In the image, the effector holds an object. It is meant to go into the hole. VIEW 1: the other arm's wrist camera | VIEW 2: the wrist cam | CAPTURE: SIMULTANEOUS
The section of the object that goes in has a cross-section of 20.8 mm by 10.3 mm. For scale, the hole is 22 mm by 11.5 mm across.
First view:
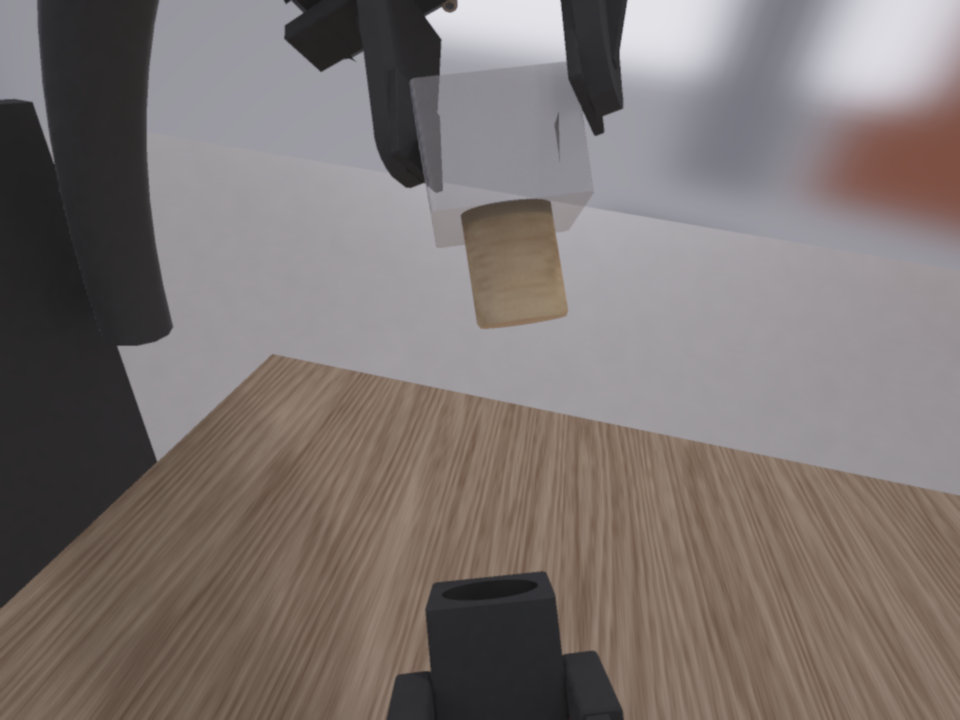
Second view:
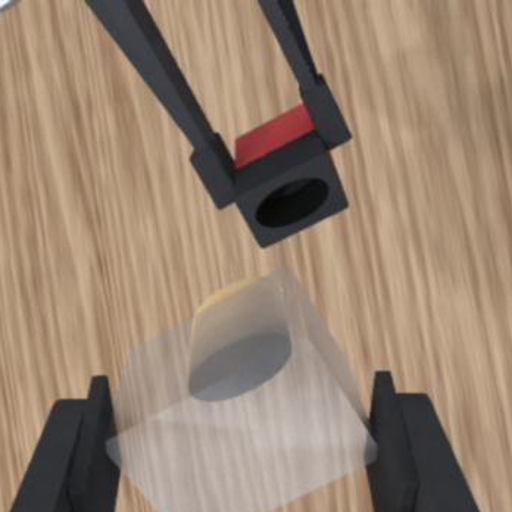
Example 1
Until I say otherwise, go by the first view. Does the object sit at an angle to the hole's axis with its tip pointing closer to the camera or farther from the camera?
Farther
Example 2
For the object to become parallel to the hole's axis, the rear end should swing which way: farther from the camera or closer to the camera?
Farther
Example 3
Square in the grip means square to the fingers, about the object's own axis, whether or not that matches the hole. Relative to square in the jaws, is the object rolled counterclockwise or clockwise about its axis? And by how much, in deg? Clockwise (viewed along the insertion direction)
30° counterclockwise
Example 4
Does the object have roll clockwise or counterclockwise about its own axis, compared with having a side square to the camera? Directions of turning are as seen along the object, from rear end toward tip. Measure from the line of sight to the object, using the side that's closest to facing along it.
Counterclockwise
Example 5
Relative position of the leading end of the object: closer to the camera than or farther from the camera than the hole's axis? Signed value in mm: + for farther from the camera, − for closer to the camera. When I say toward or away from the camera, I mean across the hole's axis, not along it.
-6.9
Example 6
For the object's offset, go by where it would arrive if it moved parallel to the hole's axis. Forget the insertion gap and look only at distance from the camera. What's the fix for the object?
Move it away from the camera.
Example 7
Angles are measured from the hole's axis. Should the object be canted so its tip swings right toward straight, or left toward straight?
Left
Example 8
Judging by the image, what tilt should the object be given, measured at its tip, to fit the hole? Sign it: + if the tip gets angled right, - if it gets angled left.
-3°
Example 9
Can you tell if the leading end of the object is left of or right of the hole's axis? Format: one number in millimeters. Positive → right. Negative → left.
14.0
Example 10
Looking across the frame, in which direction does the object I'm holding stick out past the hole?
To the right.
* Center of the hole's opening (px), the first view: [489, 589]
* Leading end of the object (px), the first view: [523, 321]
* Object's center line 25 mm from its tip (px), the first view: [506, 213]
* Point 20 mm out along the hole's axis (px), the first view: [480, 499]
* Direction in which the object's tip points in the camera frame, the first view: [0.15, 0.99, -0.06]
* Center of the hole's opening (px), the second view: [291, 203]
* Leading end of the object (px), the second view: [235, 306]
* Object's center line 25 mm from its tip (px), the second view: [239, 365]
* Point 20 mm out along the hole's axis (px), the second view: [297, 232]
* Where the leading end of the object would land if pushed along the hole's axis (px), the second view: [235, 202]
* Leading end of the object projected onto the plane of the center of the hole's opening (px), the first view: [554, 595]
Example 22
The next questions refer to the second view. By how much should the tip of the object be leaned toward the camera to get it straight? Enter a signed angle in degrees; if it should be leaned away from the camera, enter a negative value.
3°
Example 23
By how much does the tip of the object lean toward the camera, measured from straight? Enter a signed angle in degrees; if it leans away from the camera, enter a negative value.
-3°
